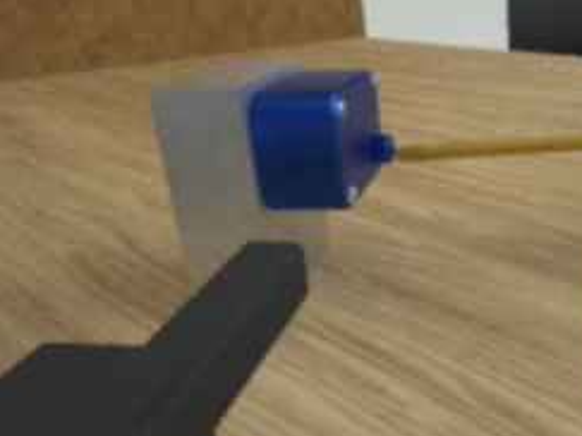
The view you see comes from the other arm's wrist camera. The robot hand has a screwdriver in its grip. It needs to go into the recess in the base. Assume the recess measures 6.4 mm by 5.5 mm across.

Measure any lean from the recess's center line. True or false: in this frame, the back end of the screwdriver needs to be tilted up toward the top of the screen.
False

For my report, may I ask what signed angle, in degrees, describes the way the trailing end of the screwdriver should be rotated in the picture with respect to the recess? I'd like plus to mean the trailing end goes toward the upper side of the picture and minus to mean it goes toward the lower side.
-3°

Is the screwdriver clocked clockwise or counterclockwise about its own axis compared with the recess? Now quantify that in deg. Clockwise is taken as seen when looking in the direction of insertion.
Unclear from this view: somewhere between 6° counterclockwise and 74° counterclockwise. I'd look again from closer, or from another side.

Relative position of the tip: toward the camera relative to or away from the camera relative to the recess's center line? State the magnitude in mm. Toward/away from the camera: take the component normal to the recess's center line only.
Unclear from this view: probably between 6.0 mm toward and 11.0 mm away. I'd look again from closer, or from another side.
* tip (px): (397, 154)
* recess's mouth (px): (391, 148)
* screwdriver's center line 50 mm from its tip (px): (535, 145)
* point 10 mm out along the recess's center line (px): (419, 148)
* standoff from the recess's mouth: 1.3 mm
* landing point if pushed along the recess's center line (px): (393, 154)
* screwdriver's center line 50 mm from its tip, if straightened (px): (535, 152)
